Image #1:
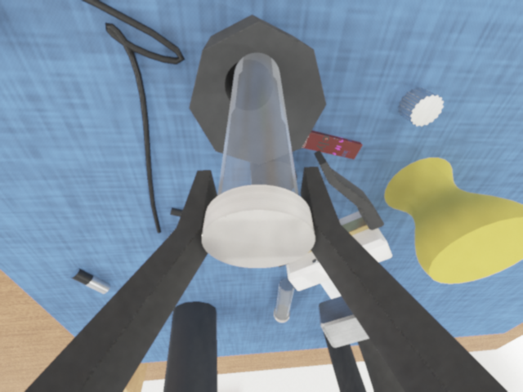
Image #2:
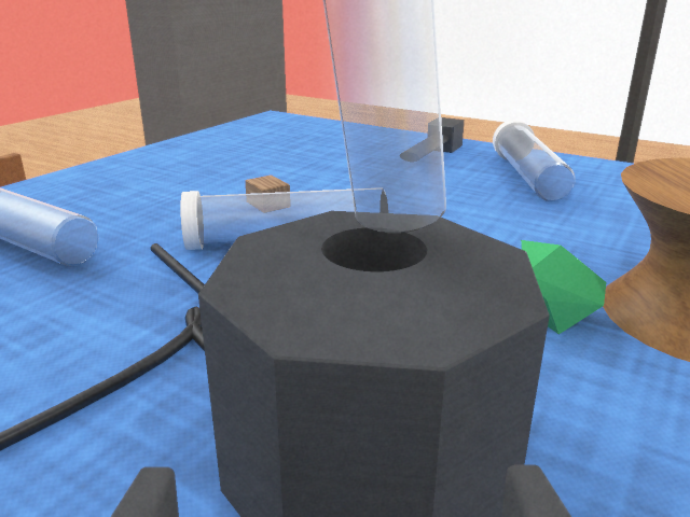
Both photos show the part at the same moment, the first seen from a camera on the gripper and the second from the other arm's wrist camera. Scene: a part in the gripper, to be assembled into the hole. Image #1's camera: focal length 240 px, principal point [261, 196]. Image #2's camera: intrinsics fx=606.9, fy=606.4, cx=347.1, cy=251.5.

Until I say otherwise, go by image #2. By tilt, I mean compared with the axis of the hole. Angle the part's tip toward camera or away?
toward

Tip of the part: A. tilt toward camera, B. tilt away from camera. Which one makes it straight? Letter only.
A

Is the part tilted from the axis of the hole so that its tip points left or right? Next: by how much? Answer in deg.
8 degrees right

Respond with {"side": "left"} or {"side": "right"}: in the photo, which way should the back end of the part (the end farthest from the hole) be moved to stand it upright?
{"side": "right"}

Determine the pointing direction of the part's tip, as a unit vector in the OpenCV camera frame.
[0.14, 0.85, 0.52]

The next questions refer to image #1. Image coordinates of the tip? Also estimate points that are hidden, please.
[257, 76]

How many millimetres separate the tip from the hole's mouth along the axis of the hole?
8 mm

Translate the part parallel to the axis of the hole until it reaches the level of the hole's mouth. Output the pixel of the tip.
[256, 73]

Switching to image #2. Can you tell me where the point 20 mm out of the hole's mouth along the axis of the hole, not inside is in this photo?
[375, 175]

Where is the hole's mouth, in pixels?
[374, 248]

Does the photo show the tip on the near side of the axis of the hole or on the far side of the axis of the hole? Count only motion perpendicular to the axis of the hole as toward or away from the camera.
Far side

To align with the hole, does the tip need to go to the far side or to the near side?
Near side

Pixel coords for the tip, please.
[400, 212]

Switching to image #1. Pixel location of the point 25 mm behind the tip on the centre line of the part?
[257, 100]

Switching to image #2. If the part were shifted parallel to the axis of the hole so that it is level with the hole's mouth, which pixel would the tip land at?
[399, 241]

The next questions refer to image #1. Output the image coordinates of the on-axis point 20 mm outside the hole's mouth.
[251, 97]

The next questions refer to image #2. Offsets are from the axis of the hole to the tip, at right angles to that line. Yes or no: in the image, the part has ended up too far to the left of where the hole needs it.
No

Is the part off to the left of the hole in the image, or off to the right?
It's off to the right.

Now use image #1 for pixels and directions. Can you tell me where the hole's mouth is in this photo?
[249, 86]
